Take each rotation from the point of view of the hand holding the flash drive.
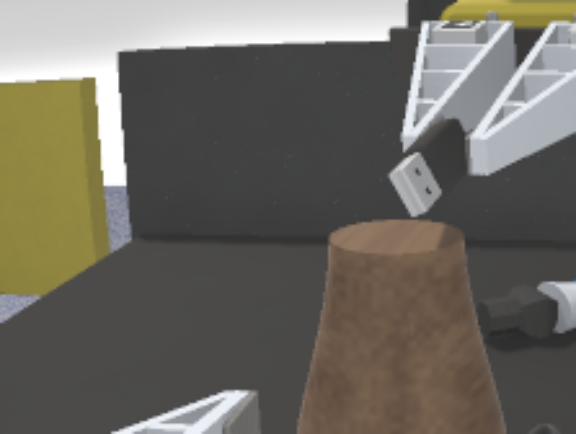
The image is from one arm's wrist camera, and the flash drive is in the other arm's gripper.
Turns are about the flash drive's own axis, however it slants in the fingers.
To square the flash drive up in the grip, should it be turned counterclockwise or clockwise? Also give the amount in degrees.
Counterclockwise, 26°

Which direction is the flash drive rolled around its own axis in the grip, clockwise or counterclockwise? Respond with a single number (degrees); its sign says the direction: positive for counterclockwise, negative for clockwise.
-26
